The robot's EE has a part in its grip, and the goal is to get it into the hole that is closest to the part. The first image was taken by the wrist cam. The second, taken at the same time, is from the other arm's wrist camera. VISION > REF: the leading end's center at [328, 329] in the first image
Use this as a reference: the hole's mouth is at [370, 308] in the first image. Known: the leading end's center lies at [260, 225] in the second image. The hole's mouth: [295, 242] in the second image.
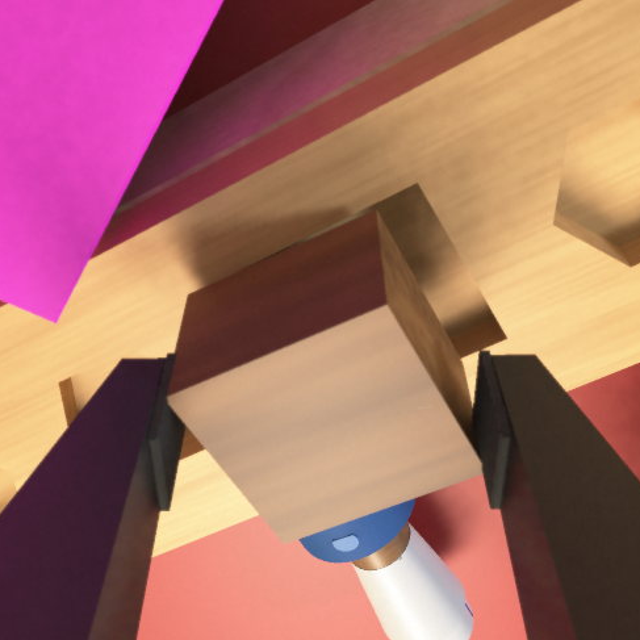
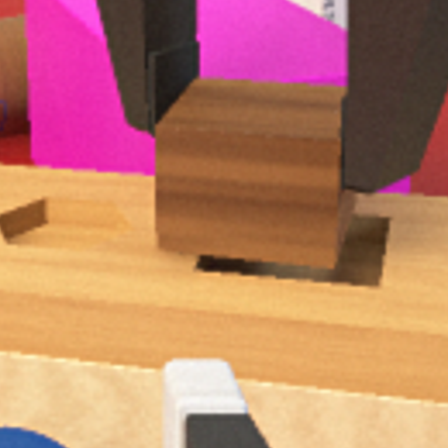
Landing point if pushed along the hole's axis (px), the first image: [328, 320]
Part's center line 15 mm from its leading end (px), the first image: [329, 381]
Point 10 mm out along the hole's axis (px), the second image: [297, 201]

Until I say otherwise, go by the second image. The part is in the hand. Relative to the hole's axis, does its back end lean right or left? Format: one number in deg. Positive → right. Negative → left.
0
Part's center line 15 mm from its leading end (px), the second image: [261, 163]
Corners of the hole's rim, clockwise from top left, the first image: [227, 276], [417, 182], [507, 338], [331, 413]
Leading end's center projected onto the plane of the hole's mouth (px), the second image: [259, 236]
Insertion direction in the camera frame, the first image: [0.01, -0.53, 0.85]
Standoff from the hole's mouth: 3 mm

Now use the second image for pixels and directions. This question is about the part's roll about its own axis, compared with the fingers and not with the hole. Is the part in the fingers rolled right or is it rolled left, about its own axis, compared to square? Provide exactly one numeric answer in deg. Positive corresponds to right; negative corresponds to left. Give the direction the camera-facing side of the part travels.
+27
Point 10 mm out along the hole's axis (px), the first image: [373, 340]

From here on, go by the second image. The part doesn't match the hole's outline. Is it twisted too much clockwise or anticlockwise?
clockwise

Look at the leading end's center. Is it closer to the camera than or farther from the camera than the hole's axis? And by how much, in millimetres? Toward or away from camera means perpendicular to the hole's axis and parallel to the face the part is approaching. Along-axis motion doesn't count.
3 mm farther
